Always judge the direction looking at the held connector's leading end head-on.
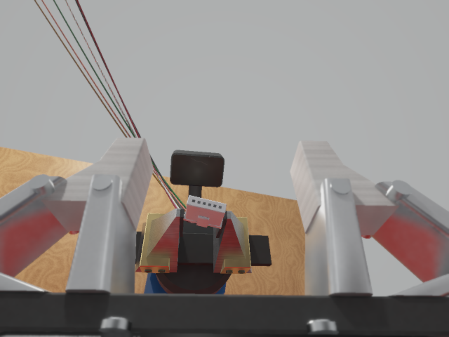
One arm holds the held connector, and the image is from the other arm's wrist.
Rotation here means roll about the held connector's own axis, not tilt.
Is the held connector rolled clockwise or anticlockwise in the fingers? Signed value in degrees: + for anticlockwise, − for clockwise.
-11
